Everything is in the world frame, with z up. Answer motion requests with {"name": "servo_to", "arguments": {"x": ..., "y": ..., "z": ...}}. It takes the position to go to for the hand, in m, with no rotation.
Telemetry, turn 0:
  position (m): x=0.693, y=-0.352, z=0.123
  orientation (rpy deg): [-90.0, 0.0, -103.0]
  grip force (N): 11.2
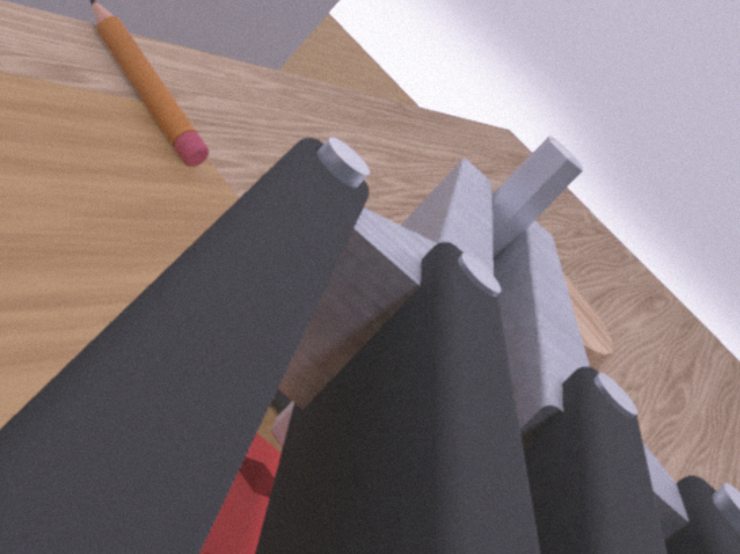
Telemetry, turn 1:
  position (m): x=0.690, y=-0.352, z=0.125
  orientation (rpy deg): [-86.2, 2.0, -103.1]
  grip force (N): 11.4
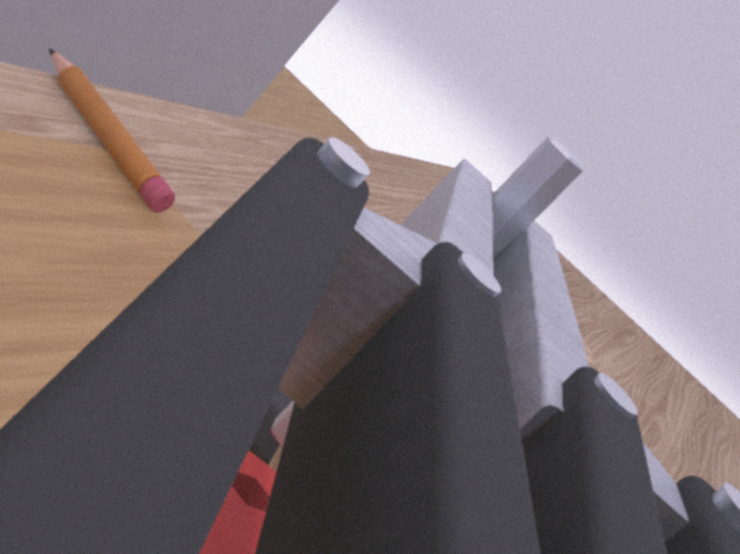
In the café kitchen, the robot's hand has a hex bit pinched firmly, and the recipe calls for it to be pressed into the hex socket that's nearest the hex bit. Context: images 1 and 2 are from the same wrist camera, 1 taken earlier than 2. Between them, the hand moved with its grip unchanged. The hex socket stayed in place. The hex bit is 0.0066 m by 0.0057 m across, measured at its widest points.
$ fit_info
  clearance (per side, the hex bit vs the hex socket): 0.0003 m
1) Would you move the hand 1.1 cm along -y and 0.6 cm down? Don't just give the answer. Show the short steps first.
Now at x=0.690, y=-0.352, z=0.125
Move by x=0.000, y=-0.011, z=-0.006
x: 0.690 + 0.000 = 0.690
y: -0.352 - 0.011 = -0.363
z: 0.125 - 0.006 = 0.119
Answer: {"name": "servo_to", "arguments": {"x": 0.690, "y": -0.363, "z": 0.119}}
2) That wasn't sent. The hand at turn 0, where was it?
x=0.693, y=-0.352, z=0.123
